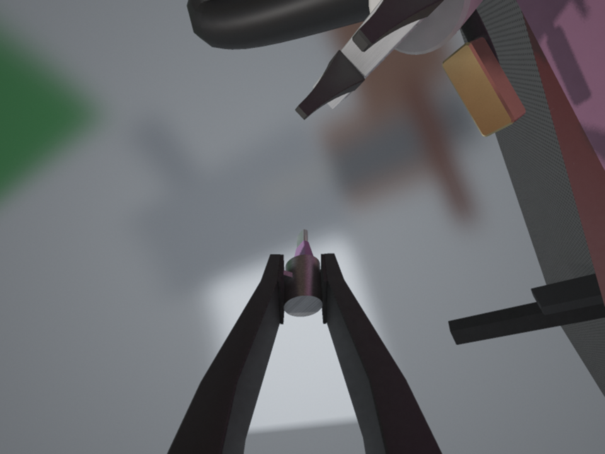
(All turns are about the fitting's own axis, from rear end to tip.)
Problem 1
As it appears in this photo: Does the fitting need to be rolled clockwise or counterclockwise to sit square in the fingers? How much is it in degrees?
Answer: counterclockwise, 31°
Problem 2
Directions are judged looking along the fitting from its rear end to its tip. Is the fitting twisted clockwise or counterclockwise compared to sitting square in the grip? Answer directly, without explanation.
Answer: clockwise
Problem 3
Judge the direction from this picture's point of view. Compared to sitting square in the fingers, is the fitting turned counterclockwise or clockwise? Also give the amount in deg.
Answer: clockwise, 31°
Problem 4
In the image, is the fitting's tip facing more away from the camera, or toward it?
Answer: away
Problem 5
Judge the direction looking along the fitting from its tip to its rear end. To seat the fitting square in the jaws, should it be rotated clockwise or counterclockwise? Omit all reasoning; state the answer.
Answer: clockwise
